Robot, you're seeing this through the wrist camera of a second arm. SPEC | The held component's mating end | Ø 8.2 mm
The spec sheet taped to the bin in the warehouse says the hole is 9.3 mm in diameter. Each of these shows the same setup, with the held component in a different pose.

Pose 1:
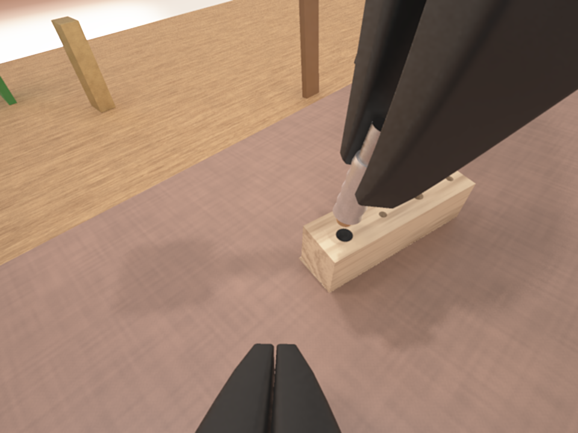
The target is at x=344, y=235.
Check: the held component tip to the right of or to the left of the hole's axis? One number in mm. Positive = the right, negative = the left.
-2
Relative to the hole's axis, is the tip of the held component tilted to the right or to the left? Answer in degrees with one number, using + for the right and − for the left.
-9
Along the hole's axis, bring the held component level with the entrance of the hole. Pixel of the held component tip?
x=341, y=234
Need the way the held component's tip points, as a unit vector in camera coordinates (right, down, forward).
[-0.17, 0.66, 0.74]
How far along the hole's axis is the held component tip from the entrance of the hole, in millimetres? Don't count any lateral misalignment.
11 mm

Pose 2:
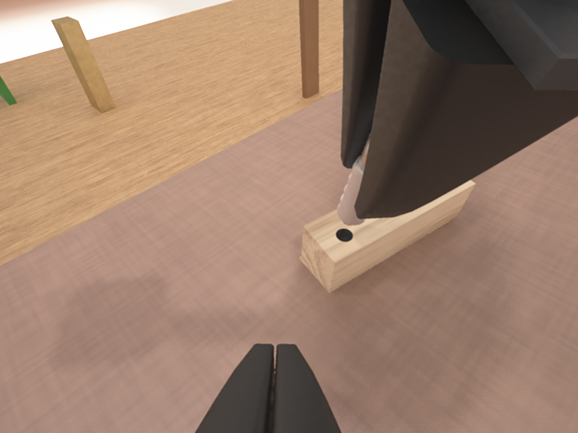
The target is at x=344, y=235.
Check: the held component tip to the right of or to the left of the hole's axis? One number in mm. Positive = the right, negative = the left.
+1
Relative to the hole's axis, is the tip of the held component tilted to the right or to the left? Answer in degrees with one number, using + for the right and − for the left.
-7
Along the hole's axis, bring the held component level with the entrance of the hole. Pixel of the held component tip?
x=345, y=233
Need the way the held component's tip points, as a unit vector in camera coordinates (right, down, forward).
[-0.09, 0.54, 0.84]
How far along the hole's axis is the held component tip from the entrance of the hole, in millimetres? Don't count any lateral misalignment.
12 mm

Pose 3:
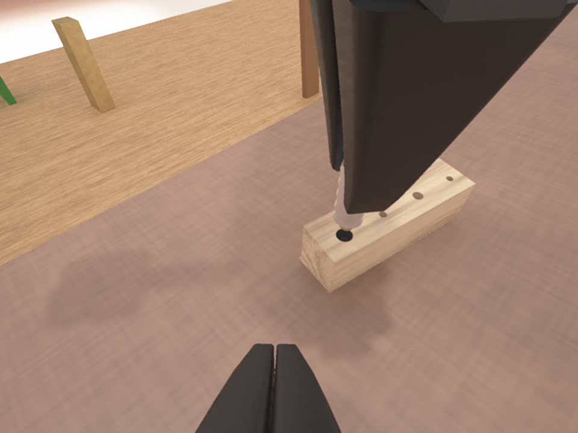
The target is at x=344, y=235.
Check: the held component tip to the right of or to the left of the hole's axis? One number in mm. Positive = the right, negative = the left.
0
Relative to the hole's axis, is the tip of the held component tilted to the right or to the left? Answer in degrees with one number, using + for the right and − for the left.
0
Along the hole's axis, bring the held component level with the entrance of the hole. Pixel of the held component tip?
x=344, y=235
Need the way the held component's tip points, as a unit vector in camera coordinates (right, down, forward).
[0.00, 0.65, 0.76]
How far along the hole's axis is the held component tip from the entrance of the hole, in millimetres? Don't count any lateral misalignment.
9 mm

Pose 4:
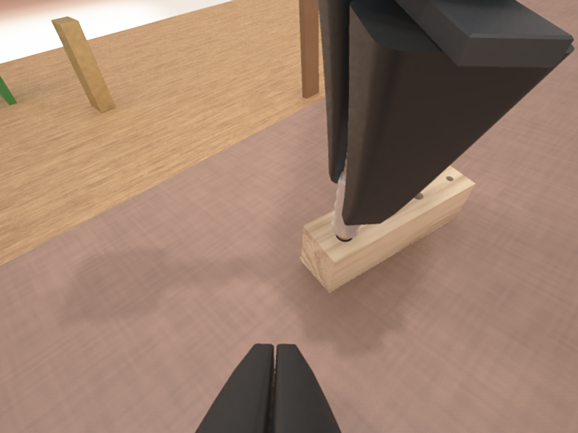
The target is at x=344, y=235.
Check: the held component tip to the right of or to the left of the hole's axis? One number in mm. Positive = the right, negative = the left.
0
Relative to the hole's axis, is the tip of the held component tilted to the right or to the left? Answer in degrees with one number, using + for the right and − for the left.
0
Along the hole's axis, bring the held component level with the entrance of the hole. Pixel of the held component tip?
x=344, y=234
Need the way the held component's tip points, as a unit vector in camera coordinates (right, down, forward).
[0.00, 0.65, 0.76]
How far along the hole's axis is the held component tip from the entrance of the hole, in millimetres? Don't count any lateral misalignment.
0 mm

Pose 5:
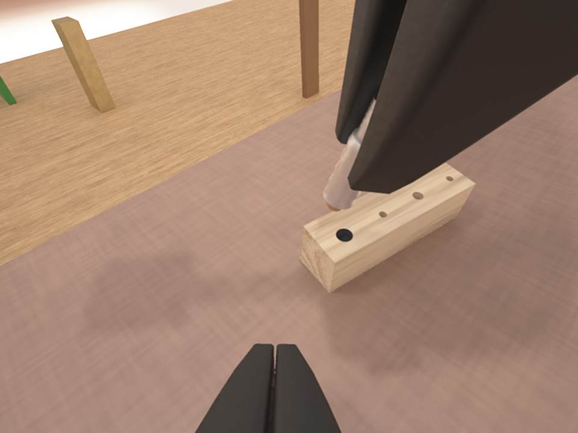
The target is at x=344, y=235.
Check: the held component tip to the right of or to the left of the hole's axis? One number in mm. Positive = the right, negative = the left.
-8
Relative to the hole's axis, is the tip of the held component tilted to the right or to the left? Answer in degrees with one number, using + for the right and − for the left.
-14
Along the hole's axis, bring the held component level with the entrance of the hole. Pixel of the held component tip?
x=329, y=237
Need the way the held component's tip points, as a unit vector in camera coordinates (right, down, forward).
[-0.24, 0.60, 0.76]
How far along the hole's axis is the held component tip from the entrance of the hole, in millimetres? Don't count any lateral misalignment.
25 mm

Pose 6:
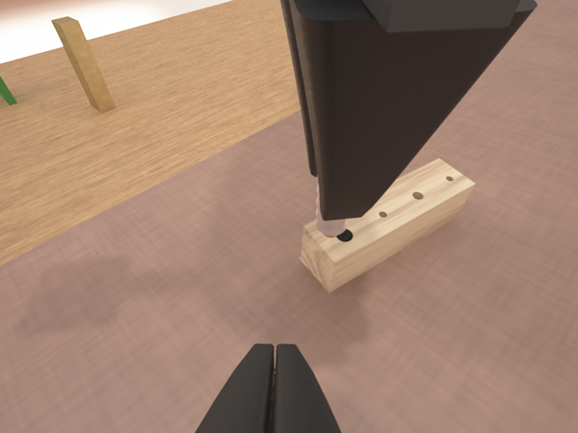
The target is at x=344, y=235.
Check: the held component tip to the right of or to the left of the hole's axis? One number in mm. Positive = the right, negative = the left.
-7
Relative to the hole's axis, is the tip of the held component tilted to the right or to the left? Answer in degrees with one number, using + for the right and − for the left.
+3
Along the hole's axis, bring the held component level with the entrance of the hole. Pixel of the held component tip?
x=329, y=241
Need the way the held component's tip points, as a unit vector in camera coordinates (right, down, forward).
[0.04, 0.66, 0.75]
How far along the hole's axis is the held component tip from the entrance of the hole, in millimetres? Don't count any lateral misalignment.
8 mm

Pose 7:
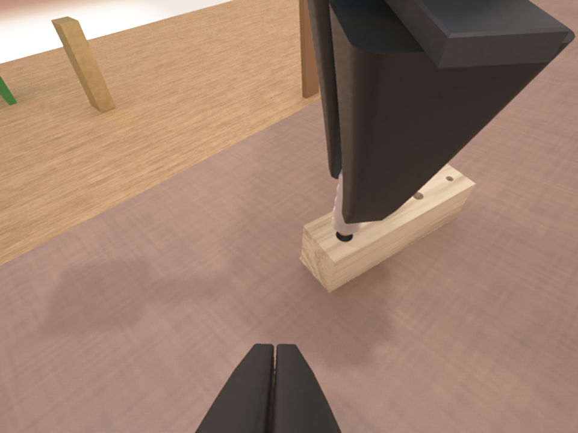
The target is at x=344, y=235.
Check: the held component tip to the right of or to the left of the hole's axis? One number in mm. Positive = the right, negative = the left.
0
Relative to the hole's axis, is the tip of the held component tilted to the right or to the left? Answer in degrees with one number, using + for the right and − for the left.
-1
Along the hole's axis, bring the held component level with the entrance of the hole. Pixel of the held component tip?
x=343, y=235
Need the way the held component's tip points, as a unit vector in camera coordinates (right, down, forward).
[0.00, 0.62, 0.78]
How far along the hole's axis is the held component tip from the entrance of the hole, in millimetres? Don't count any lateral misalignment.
5 mm

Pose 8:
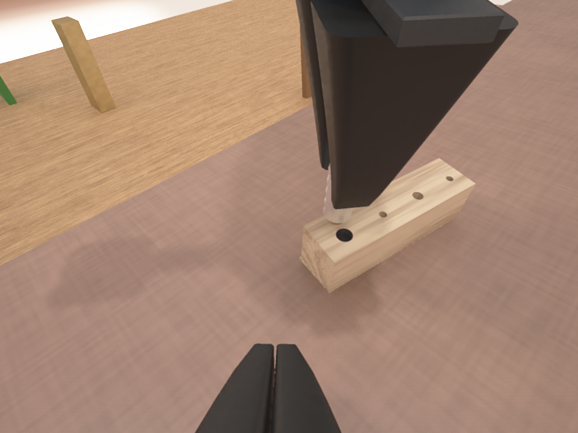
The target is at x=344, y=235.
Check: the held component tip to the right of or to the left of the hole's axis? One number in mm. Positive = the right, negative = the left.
-6
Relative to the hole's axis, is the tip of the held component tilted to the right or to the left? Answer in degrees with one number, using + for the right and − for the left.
0
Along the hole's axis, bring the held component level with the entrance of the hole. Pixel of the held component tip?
x=335, y=219
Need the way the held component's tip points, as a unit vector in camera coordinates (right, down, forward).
[0.00, 0.64, 0.77]
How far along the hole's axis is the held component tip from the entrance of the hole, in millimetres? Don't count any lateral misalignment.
0 mm
